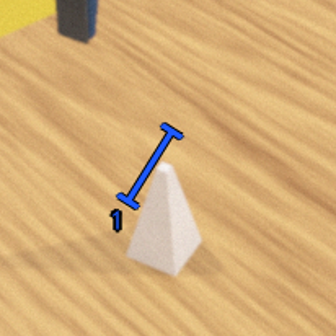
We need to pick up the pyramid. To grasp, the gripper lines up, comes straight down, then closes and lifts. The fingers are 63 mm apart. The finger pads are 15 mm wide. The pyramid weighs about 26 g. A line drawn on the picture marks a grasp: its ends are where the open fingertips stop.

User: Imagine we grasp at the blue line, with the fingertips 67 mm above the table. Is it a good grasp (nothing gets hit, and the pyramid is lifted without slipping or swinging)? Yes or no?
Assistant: No
